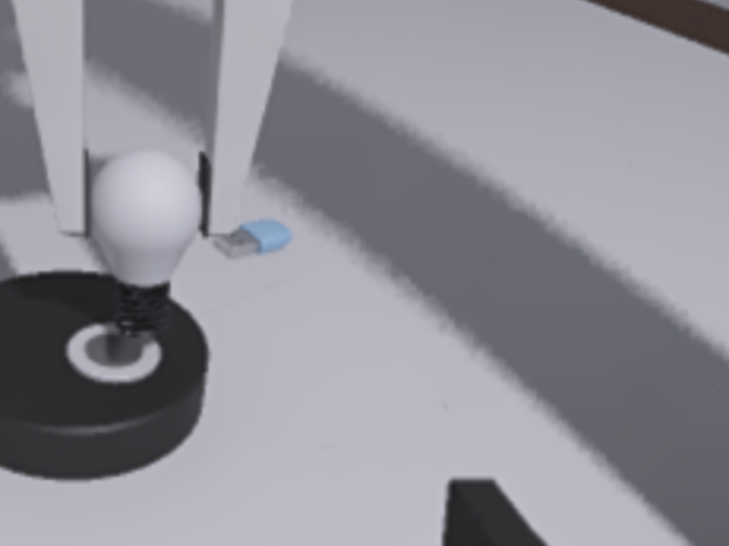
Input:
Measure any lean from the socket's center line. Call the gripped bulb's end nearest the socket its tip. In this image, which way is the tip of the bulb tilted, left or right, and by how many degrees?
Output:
Right, 2 degrees
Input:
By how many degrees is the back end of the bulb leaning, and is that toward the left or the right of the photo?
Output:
2°, toward the left.
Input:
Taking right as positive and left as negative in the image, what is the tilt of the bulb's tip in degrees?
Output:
2°
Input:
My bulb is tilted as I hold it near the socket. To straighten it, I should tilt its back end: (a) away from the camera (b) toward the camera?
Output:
b
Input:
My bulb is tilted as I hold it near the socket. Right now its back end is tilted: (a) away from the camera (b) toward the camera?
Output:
a
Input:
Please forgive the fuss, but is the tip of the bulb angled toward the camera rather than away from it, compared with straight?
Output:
Yes
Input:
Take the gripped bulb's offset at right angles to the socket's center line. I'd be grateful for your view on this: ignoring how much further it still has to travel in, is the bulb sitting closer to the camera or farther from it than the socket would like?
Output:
farther
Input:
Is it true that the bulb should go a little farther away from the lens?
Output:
No
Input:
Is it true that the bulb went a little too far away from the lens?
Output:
Yes
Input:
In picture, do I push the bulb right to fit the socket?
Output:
No
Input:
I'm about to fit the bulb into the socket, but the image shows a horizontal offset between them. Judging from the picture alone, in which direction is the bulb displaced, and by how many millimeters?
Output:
Right, 8 mm.
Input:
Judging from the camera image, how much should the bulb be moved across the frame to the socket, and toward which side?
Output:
8 mm toward the left
